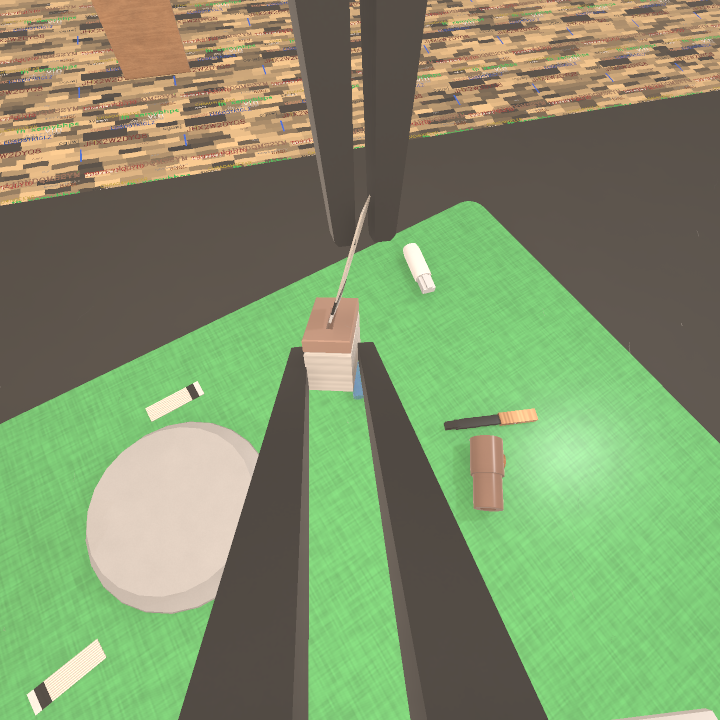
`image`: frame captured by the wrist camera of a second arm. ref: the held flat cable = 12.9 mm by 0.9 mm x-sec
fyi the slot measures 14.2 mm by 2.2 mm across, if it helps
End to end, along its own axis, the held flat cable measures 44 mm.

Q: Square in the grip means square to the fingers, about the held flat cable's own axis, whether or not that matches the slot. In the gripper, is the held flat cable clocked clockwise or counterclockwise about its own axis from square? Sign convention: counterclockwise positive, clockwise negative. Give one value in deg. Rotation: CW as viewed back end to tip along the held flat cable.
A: -27
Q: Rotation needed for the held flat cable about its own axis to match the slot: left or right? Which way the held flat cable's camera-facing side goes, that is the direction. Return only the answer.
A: right
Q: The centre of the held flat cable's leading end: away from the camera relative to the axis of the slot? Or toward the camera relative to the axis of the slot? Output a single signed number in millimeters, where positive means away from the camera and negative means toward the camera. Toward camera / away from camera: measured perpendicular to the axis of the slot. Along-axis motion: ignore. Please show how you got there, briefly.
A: Tip at (334, 310), slot at (331, 317)
Gap along the axis ≈ 3.4 mm
Pushed straight in, it lands at (335, 318)
Its miss has a component of 1.5 px toward the camera
Scale that way ≈ 1.52 px/mm
Offset = 1.5 / 1.52 = 1.0 mm
=> -1.0
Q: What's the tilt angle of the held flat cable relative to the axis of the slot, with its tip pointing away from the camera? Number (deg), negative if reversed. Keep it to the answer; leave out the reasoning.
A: 15
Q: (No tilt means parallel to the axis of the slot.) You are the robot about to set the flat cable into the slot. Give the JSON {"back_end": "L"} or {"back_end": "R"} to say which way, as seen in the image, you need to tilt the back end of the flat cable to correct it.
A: {"back_end": "L"}
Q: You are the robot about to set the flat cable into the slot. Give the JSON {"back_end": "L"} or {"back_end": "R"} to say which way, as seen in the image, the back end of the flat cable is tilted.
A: {"back_end": "R"}
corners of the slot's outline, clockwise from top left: (331, 306), (337, 307), (331, 328), (325, 328)
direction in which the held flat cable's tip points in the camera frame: [-0.24, 0.59, 0.77]
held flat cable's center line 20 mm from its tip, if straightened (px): (330, 258)
